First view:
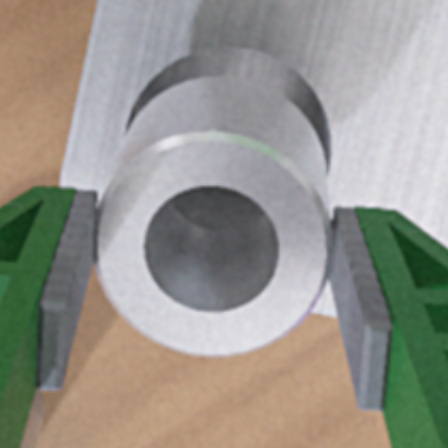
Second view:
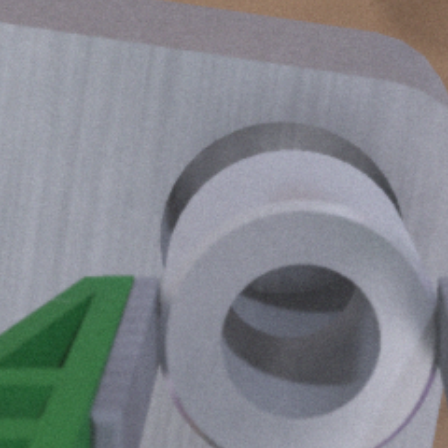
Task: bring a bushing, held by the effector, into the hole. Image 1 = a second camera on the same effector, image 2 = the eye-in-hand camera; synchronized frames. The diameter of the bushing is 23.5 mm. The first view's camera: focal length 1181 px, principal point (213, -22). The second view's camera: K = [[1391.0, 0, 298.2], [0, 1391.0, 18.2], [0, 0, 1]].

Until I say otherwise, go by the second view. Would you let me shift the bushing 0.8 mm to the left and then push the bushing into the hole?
Not yet. Tilt the bushing's rear end 3° to the left and 2° away from the viewer, pivoting on its leading end. Then make that move, and slide it straight in.
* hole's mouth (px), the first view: (227, 148)
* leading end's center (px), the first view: (221, 176)
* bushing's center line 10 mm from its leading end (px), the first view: (216, 212)
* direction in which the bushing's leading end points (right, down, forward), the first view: [0.06, -0.20, 0.98]
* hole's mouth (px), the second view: (282, 240)
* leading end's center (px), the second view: (289, 270)
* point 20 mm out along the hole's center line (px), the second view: (279, 314)
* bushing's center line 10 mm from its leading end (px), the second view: (295, 305)
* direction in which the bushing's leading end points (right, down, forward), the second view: [-0.06, -0.13, 0.99]
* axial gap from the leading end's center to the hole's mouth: 9.5 mm
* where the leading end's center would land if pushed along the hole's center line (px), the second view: (290, 238)
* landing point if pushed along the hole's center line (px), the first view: (221, 150)
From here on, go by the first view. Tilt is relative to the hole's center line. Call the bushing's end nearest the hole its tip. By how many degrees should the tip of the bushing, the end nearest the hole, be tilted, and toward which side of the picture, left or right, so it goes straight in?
3° to the left
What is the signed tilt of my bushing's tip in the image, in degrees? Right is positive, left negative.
3°
